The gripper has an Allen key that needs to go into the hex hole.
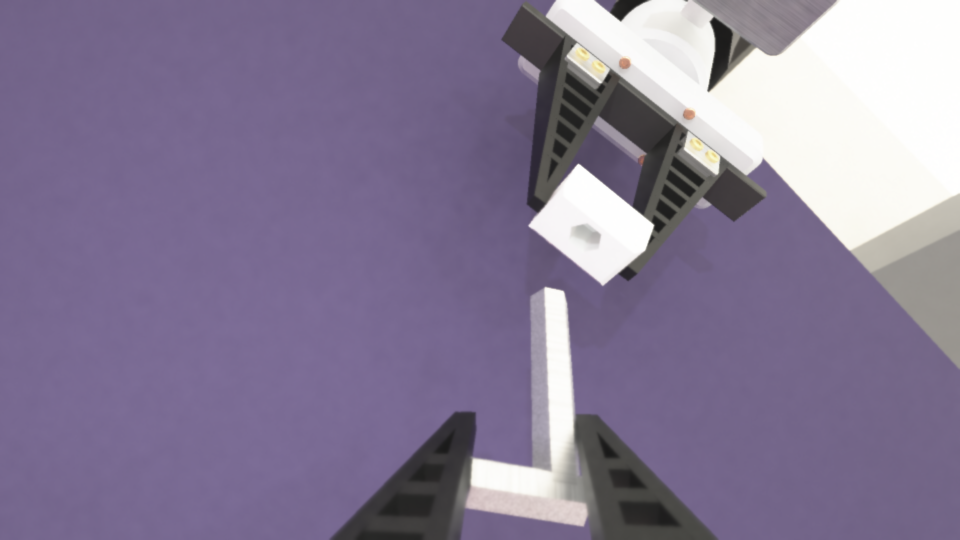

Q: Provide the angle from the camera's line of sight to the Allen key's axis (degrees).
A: 48°
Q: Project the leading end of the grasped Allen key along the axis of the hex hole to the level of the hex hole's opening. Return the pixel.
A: (575, 247)
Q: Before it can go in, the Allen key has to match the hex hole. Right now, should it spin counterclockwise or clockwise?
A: clockwise
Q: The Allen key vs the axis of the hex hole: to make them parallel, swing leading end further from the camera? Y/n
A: yes
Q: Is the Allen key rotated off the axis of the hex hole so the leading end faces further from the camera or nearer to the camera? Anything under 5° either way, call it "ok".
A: ok
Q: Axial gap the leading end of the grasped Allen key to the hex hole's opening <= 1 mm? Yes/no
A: no
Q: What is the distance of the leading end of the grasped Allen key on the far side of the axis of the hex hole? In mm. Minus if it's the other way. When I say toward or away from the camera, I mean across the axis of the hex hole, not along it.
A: 4.5
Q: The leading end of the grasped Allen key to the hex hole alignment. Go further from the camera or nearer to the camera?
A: nearer
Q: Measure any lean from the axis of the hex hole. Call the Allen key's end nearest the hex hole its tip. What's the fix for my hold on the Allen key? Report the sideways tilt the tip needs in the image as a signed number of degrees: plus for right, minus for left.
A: 22°
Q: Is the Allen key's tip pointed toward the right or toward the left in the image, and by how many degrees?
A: Toward the left, 22°
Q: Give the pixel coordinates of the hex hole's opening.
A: (584, 237)
